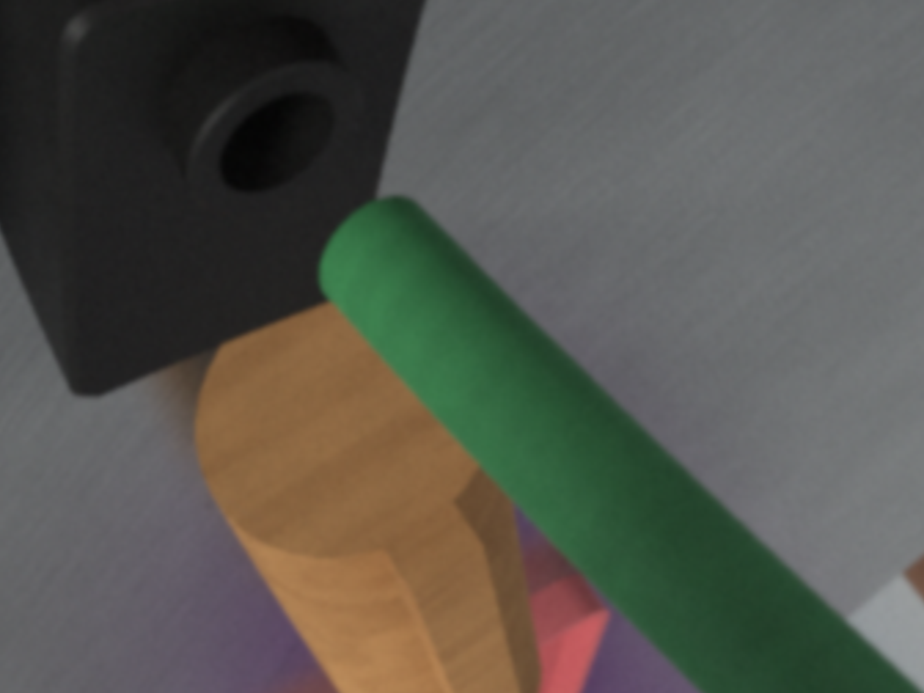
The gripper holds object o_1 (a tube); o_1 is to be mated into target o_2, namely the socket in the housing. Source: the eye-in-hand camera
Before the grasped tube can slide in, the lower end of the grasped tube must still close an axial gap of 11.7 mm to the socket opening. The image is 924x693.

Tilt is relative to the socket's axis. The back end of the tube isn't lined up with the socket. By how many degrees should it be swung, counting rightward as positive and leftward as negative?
-8°
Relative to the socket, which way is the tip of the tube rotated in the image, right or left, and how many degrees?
Left, 8 degrees
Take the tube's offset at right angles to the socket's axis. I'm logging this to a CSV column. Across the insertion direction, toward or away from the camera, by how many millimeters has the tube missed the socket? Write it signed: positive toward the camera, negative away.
-3.7
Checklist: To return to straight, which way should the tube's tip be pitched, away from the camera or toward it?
The tip should be pitched 7° toward the camera.
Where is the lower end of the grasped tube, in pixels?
[373, 250]
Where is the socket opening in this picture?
[277, 143]
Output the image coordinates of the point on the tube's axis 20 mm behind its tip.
[519, 405]
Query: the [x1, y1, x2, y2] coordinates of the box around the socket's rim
[218, 91, 334, 193]
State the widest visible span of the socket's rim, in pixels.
132
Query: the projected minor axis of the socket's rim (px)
78
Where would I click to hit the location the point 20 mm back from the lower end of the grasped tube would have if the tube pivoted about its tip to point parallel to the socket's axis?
[499, 442]
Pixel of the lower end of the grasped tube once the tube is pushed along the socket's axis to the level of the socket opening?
[312, 151]
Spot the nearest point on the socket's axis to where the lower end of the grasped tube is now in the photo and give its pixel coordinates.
[337, 244]
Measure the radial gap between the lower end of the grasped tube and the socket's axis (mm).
4.2
